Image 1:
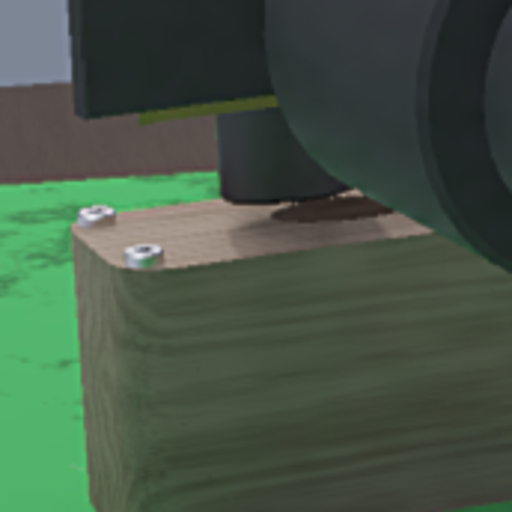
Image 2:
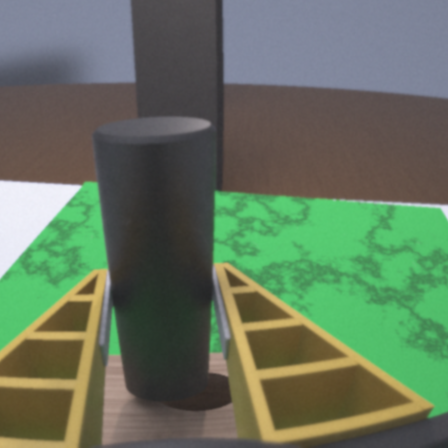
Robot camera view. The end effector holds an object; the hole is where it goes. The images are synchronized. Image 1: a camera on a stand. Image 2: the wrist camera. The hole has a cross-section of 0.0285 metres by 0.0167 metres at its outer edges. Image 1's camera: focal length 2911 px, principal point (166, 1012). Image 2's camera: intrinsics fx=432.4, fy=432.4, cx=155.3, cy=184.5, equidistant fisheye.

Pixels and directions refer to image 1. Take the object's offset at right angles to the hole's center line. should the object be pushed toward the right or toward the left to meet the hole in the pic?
toward the right

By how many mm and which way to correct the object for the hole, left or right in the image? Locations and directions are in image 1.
10 mm right

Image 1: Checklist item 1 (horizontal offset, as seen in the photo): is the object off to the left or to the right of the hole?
Left

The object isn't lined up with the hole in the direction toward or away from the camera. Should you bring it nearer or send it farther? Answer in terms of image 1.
Farther

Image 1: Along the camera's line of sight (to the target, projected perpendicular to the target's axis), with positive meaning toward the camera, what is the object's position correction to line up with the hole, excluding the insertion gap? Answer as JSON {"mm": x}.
{"mm": -3}
